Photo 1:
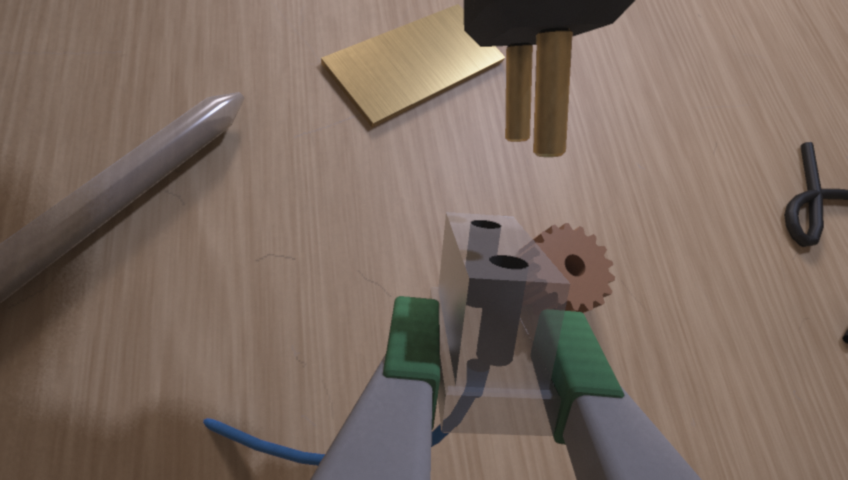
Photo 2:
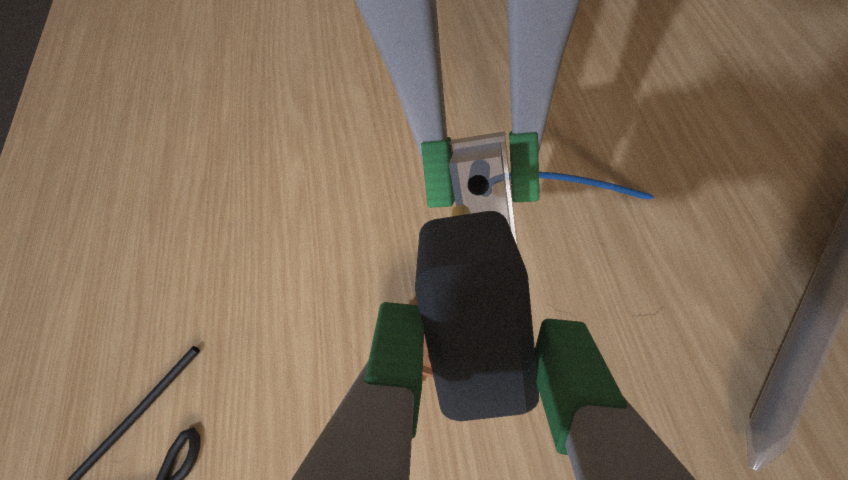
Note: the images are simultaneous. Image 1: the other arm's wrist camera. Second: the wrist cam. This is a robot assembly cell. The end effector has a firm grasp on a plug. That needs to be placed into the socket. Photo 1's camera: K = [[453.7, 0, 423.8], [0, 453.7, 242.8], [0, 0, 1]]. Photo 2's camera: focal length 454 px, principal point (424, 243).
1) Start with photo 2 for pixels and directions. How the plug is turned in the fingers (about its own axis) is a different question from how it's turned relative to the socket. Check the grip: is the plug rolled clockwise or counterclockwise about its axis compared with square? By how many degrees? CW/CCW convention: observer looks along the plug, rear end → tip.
counterclockwise, 16 degrees

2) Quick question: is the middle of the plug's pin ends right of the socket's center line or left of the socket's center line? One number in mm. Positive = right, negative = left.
-3.4

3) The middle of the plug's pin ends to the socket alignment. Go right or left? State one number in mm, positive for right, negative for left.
3.4

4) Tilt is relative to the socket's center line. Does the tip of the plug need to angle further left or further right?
Further right

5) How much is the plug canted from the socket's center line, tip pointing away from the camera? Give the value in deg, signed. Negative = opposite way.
1

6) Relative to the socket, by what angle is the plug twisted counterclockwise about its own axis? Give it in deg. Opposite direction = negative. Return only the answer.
-1

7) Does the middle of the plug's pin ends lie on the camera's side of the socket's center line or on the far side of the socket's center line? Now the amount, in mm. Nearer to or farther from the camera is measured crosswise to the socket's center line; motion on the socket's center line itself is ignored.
far side, 2.1 mm

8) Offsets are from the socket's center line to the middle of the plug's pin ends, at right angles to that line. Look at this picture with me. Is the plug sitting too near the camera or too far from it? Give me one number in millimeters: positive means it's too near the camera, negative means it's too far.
-2.1 mm
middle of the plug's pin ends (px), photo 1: (531, 147)
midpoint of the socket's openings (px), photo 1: (495, 240)
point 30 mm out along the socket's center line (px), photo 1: (523, 43)
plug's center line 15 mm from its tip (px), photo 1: (534, 43)
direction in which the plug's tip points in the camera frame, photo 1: [0.04, 0.95, 0.32]
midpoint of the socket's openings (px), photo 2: (482, 218)
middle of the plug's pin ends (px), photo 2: (466, 247)
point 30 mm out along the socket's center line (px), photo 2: (478, 270)
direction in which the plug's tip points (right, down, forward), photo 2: [0.02, -0.41, 0.91]
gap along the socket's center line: 15.4 mm
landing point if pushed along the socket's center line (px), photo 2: (469, 223)
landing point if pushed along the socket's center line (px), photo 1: (516, 239)

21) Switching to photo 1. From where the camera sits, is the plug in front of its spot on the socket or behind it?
behind

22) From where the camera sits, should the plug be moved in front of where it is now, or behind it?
in front

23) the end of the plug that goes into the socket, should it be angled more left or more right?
left

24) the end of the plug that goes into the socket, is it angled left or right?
right
